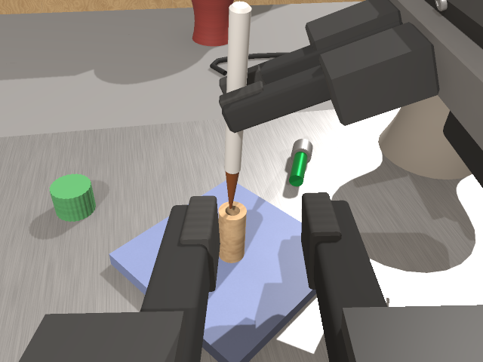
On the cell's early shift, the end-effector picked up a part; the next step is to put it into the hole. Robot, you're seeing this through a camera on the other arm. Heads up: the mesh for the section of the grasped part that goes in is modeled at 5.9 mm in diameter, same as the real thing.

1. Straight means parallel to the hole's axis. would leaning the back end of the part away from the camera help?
yes
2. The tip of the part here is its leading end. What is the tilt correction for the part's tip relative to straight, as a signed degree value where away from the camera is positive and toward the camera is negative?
-8°
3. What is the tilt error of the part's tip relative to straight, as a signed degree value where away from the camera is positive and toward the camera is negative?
+8°
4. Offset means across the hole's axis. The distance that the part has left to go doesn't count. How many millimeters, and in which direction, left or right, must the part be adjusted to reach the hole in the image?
0.9 mm, right
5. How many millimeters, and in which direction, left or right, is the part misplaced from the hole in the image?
0.9 mm, left
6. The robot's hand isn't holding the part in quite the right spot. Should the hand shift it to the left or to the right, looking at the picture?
It should shift it to the right.
